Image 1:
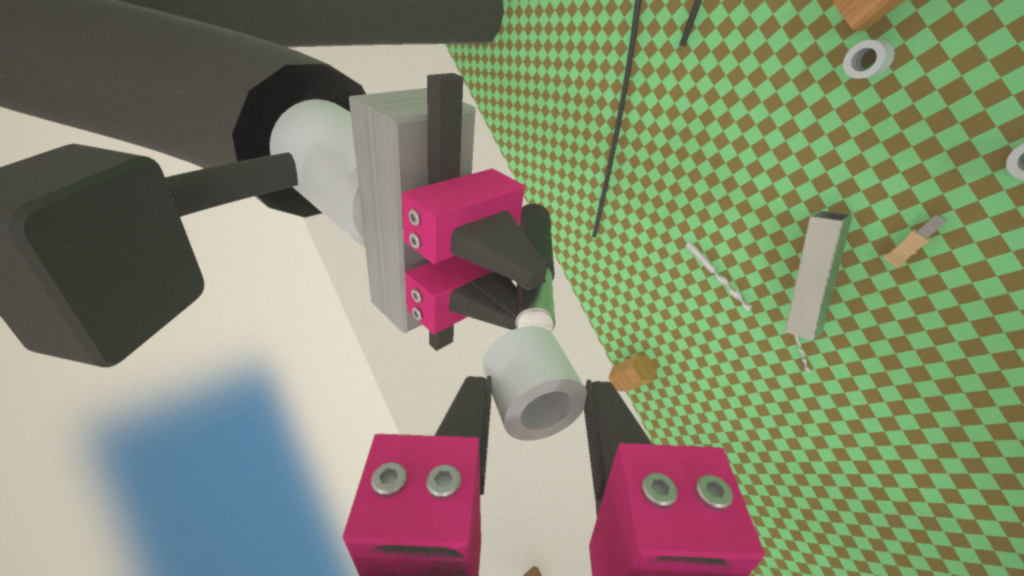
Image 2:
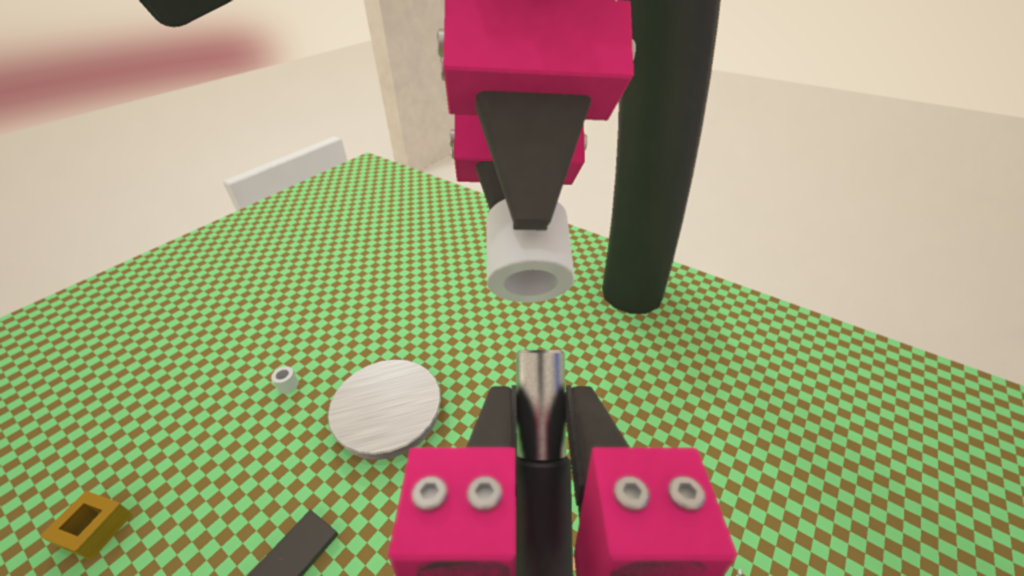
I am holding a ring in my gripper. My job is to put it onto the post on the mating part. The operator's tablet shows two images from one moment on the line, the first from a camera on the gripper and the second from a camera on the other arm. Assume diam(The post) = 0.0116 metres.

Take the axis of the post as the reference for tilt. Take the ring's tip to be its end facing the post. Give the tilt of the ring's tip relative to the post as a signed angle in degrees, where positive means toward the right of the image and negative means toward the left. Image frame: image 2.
+3.2°
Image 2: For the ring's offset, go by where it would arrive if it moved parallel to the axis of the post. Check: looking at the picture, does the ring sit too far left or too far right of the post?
Too far left
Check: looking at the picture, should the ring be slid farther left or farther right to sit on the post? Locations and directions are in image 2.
Farther right
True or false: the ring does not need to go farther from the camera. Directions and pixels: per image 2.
False
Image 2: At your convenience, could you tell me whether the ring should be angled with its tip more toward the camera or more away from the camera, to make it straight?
Away
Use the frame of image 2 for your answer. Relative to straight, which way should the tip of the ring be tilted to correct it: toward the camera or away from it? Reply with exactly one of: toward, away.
away
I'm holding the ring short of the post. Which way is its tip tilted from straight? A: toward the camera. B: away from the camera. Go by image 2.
A
